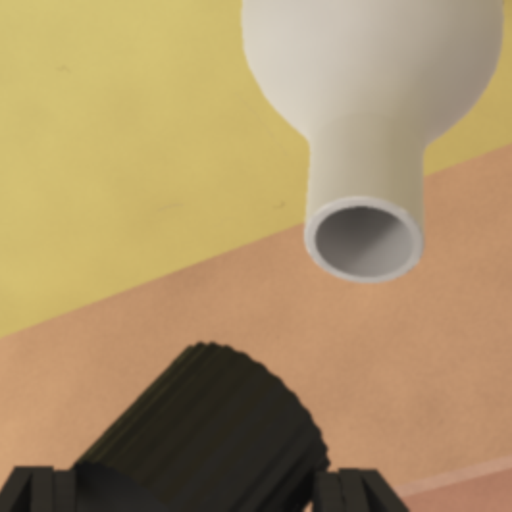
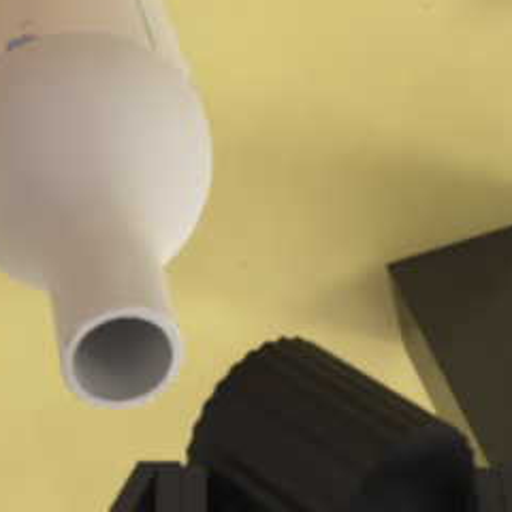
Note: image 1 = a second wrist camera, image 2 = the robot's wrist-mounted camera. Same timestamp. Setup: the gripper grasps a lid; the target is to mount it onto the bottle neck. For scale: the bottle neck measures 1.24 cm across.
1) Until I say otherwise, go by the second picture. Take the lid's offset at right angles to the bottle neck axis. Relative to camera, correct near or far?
Far
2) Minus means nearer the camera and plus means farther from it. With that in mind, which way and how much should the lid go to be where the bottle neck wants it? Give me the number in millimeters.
+4 mm
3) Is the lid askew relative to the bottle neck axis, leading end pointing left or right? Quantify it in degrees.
31 degrees left
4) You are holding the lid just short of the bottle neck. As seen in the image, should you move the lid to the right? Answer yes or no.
No
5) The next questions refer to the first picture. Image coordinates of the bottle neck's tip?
[363, 242]
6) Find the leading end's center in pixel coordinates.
[251, 417]
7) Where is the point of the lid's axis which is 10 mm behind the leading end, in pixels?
[187, 489]
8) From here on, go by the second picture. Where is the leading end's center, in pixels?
[261, 433]
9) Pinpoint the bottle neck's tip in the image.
[122, 359]
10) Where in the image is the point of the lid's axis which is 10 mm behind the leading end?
[343, 488]
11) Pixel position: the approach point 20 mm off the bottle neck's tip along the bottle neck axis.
[153, 501]
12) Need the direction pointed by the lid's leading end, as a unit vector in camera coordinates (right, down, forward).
[-0.66, -0.21, 0.72]
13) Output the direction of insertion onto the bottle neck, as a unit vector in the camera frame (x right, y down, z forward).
[-0.18, -0.35, 0.92]
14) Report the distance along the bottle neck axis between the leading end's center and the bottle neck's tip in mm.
20 mm
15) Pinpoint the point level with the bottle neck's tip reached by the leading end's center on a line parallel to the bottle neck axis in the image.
[217, 300]
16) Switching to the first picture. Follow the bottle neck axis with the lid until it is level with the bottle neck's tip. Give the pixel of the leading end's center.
[267, 268]
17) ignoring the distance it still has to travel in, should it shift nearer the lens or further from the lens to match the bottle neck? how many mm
nearer the lens, 5 mm
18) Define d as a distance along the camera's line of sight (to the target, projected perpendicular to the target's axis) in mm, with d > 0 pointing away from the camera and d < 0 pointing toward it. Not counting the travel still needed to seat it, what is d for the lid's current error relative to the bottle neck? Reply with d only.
5
